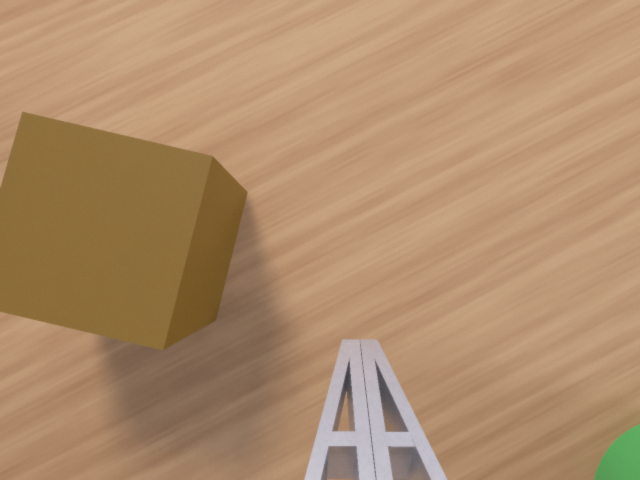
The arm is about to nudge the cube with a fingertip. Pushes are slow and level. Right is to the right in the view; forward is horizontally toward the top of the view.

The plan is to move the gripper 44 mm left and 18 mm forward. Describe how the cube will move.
It slides, and turns clockwise by about 15° (seen from above).
